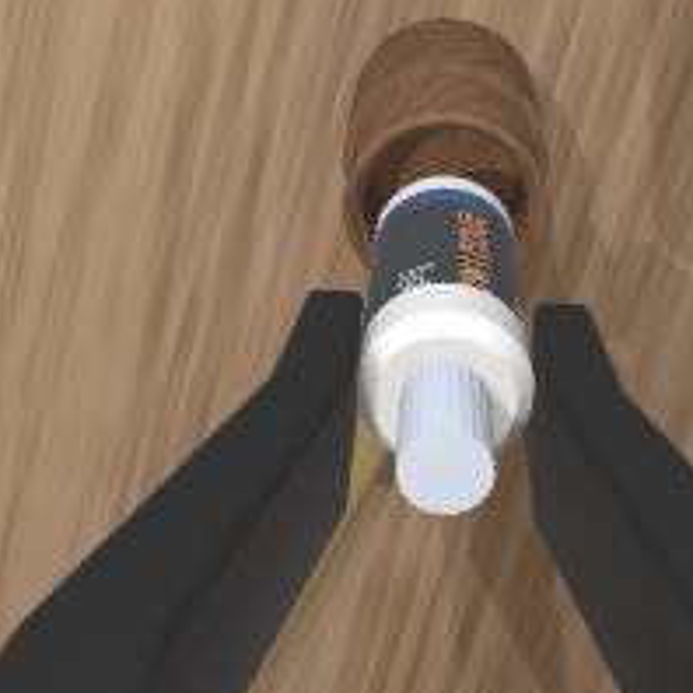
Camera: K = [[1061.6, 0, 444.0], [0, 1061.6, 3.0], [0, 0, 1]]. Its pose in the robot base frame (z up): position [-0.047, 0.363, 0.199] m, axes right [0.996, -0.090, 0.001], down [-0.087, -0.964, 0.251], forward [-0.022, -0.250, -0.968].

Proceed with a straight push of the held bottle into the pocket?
Yes. It's lined up and straight, so push it straight in.
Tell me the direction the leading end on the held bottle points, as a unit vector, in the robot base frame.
[0.00, 0.00, -1.00]
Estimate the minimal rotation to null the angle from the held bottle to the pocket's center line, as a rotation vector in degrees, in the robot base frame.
[0, 0, 0]
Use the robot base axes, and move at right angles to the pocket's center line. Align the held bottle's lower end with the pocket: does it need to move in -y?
No
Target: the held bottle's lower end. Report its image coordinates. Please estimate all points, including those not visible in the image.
[444, 234]
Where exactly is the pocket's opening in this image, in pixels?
[445, 211]
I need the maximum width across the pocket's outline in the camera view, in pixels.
168
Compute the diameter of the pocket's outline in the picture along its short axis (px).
153
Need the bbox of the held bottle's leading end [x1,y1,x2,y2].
[389, 183, 499, 283]
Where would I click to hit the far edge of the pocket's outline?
[445, 286]
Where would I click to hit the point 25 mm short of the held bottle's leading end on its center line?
[444, 324]
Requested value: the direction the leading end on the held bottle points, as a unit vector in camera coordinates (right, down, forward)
[0.00, -0.25, 0.97]
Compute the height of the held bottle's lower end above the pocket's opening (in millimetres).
4.6
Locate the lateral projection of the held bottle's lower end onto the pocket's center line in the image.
[445, 224]
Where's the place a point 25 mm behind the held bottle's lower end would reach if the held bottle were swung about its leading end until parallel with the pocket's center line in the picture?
[444, 324]
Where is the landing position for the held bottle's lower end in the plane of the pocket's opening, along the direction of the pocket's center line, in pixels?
[444, 220]
